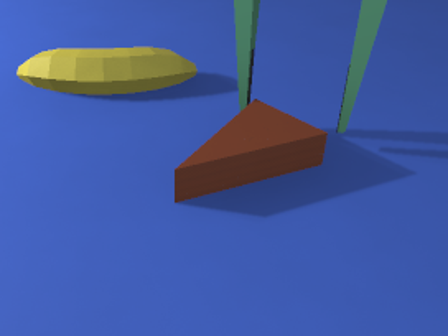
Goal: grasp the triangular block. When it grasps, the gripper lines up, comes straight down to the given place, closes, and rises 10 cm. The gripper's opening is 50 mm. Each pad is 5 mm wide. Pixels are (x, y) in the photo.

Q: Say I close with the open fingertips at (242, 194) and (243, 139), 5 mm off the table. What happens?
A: A finger hits the triangular block on the way in.
